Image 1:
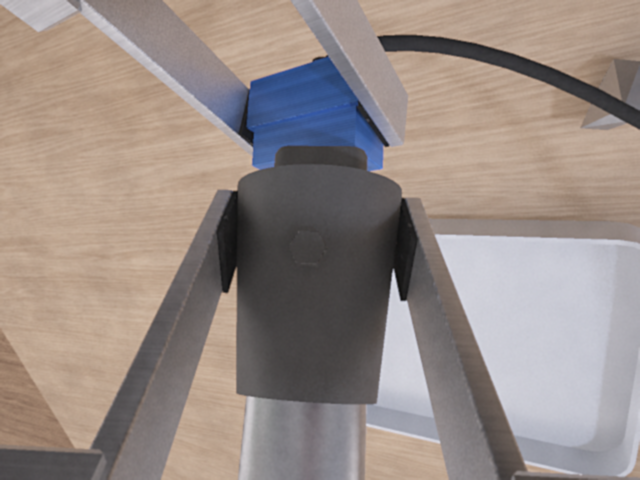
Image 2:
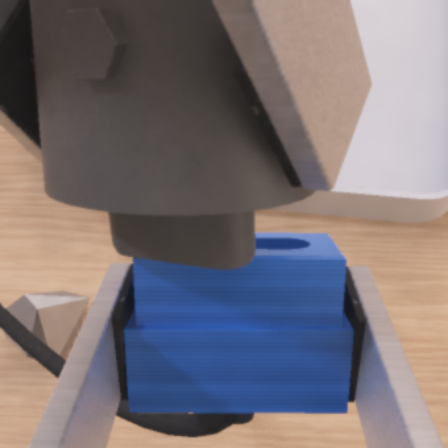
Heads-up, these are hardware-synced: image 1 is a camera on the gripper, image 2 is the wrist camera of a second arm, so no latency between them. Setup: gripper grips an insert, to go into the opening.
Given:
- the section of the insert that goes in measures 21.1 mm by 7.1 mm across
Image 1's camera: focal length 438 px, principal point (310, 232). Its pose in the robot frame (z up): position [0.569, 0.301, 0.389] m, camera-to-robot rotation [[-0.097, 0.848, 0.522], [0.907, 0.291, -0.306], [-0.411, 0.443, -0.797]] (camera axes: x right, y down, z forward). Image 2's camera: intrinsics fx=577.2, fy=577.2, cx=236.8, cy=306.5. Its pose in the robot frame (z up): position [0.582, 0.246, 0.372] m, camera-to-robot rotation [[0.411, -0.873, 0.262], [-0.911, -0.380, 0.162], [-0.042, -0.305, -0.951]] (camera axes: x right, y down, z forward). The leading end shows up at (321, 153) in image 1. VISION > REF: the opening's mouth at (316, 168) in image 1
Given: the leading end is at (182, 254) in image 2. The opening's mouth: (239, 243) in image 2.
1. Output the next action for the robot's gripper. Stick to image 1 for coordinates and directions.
Swing the insert's back end 6° away from the camera, pivoting on its leading end. Twist it 26° counterclockwise, as seen from its back end. Move the insert 1.0 mm left and 13.1 mm away from the camera. Then slide it straight in.
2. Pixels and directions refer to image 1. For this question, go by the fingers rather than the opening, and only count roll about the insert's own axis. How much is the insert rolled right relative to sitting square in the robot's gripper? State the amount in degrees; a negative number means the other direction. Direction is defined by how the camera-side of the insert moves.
-5
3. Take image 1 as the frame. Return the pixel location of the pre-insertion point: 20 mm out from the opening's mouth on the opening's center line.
(312, 245)
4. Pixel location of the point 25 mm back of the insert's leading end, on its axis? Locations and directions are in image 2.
(165, 51)
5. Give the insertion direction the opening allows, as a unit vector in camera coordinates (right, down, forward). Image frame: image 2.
[-0.01, 0.94, 0.33]
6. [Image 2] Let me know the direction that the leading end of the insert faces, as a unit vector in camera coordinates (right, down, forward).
[0.04, 0.91, 0.42]
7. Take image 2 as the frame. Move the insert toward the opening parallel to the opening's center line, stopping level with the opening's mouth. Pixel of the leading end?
(182, 260)
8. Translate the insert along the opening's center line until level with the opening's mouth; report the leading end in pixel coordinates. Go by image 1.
(321, 149)
